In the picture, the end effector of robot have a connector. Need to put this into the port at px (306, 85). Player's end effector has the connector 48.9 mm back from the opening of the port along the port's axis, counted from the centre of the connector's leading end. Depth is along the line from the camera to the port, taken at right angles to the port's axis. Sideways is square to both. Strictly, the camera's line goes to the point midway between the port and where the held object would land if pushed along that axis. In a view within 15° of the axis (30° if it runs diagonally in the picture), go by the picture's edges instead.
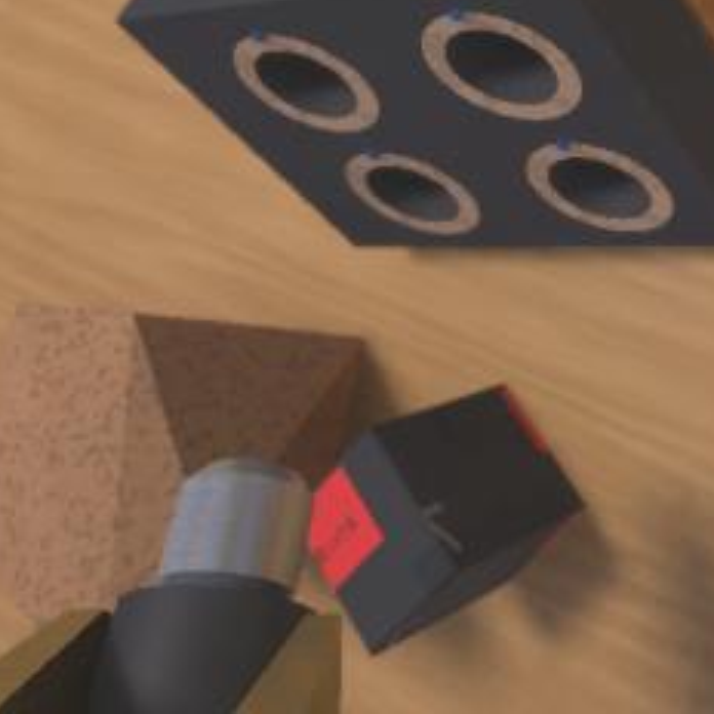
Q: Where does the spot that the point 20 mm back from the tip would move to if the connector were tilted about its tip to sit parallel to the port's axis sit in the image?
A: (160, 668)
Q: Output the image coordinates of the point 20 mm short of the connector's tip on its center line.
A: (206, 676)
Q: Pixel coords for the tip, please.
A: (253, 474)
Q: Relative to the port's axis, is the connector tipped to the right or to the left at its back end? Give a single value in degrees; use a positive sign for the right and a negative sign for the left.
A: +13
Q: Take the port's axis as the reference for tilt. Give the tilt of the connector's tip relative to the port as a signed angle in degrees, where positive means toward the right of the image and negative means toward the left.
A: -13°
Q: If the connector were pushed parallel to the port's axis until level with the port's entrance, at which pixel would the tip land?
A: (425, 117)
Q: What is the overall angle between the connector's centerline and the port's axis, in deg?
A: 13°
